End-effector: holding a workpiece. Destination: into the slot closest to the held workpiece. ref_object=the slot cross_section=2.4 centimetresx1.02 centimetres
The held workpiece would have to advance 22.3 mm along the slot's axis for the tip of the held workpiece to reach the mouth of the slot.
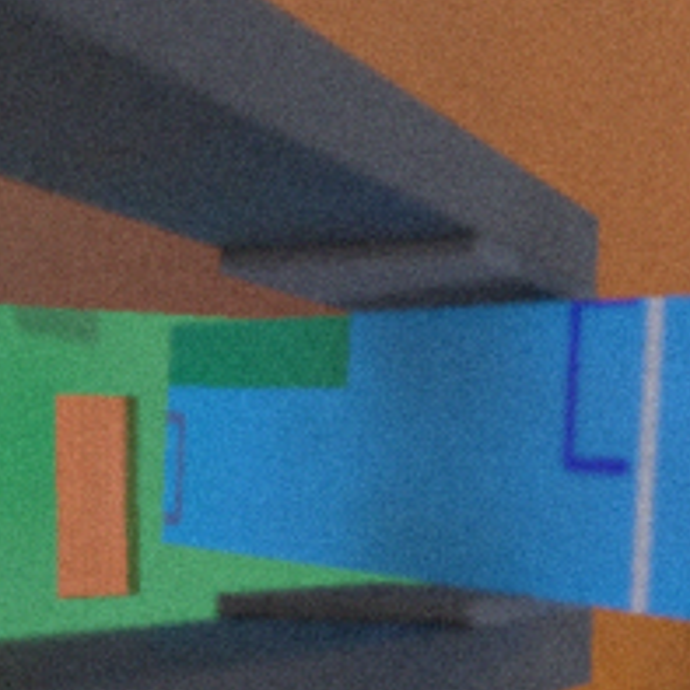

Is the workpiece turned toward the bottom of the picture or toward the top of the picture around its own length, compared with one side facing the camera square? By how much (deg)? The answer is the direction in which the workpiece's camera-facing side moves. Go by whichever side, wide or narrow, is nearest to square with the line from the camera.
0°
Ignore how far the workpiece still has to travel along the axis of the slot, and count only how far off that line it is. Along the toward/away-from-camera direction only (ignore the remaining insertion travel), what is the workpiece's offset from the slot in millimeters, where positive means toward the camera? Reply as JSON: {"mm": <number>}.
{"mm": -2.6}
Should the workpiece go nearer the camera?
Yes
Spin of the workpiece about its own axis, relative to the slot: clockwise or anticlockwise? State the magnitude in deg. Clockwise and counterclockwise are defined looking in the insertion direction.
2° clockwise
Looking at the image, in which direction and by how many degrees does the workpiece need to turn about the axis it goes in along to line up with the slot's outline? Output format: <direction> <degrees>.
counterclockwise 2
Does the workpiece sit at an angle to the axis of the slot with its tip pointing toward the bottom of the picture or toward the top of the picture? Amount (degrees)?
2° up
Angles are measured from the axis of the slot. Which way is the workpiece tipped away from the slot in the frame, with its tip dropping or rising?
rising
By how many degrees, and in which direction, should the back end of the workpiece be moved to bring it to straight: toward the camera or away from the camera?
6°, toward the camera
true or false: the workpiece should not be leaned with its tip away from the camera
false
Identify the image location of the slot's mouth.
(98, 496)
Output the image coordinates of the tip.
(200, 435)
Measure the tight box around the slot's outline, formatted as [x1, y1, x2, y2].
[55, 393, 140, 599]
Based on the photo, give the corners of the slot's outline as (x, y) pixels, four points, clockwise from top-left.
(55, 393), (137, 395), (140, 595), (58, 599)
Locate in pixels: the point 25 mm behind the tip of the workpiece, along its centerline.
(336, 441)
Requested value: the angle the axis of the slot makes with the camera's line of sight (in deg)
22
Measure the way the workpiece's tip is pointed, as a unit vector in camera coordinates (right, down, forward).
[-0.65, -0.08, 0.75]
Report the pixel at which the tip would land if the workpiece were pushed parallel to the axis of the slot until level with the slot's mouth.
(118, 438)
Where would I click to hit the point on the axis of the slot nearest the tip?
(178, 499)
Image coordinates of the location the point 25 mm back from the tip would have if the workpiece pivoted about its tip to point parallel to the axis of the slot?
(315, 430)
